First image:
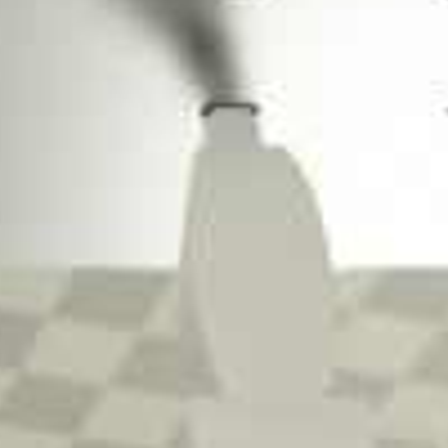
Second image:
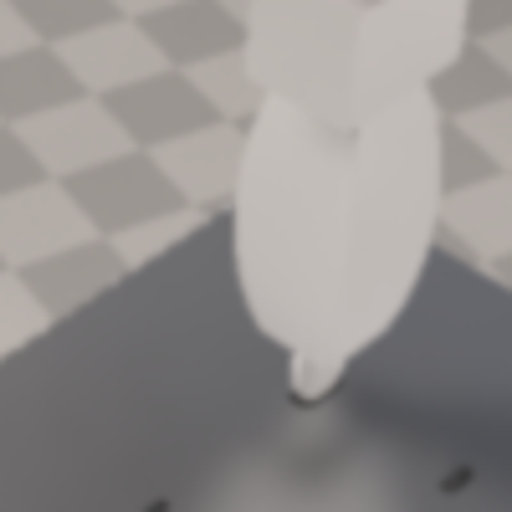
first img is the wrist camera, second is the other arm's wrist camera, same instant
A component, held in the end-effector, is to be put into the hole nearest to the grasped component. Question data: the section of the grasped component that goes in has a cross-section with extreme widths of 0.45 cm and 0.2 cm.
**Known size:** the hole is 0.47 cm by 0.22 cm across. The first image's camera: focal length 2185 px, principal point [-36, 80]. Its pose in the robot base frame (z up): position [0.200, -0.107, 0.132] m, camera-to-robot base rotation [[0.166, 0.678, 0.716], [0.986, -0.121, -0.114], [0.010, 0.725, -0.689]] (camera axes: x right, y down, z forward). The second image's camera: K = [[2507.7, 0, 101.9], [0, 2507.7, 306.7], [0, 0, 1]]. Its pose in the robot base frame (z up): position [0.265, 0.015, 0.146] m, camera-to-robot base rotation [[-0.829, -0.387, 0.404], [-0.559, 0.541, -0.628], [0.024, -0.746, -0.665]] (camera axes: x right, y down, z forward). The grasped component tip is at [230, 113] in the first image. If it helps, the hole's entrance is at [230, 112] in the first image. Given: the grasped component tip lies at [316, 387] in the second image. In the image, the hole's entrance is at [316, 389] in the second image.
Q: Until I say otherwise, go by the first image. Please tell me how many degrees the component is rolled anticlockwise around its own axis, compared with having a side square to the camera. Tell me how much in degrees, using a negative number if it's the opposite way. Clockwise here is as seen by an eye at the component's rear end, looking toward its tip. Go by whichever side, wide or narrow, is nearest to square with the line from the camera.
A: -10

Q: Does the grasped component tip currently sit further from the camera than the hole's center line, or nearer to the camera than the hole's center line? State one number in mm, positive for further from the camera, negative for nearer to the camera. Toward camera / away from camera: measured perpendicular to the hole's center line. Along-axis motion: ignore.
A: 0.0
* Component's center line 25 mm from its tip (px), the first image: [264, 382]
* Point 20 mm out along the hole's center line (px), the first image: [256, 322]
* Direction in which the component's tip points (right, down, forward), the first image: [-0.01, -0.72, 0.69]
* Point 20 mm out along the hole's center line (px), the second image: [339, 178]
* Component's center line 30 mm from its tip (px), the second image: [353, 58]
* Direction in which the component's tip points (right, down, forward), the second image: [-0.02, 0.75, 0.67]
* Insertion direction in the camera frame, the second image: [-0.02, 0.75, 0.67]
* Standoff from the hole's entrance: 0.2 mm
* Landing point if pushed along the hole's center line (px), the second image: [316, 389]
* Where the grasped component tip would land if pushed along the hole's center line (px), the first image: [230, 112]
